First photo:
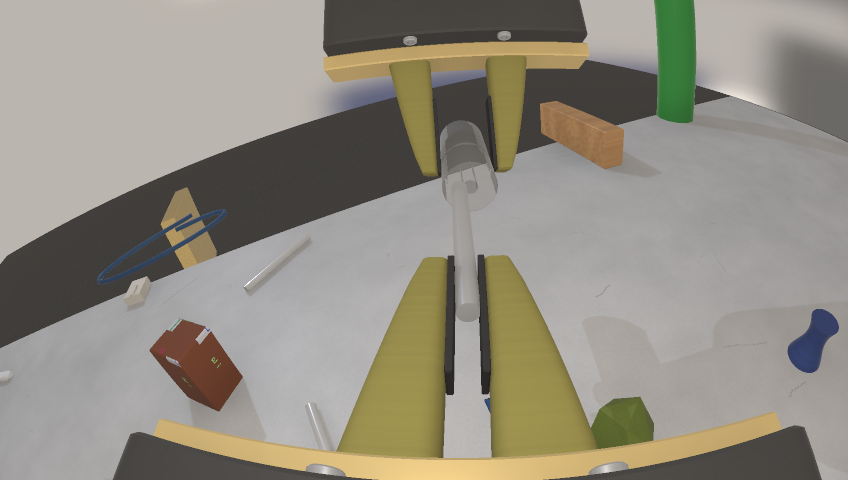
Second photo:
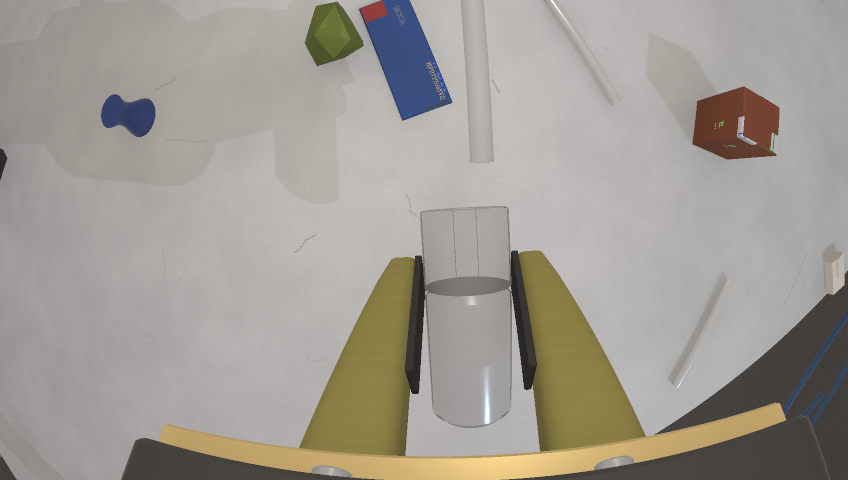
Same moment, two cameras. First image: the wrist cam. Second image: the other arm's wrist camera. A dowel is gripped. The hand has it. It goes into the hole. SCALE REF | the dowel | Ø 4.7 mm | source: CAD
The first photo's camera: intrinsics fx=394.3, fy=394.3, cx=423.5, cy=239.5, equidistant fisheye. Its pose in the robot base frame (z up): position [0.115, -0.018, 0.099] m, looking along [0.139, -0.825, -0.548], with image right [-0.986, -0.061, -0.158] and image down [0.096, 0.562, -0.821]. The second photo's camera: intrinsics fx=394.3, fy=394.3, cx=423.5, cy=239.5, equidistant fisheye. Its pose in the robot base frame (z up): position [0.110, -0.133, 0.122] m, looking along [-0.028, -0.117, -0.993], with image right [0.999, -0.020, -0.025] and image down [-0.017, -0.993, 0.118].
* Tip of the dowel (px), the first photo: (459, 187)
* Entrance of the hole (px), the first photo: (470, 187)
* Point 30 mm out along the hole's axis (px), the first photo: (479, 238)
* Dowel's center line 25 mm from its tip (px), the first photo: (462, 227)
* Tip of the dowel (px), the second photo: (482, 162)
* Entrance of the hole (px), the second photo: (464, 208)
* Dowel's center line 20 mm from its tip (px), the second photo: (476, 64)
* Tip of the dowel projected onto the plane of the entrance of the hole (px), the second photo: (484, 208)
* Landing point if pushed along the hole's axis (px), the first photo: (457, 175)
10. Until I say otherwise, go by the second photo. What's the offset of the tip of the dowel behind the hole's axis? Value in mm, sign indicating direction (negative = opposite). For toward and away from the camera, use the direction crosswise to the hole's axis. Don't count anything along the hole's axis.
-5
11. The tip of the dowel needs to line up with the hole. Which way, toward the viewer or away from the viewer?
Away
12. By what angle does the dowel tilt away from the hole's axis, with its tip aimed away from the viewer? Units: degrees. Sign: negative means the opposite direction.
+3
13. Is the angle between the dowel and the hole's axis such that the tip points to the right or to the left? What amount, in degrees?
1° left
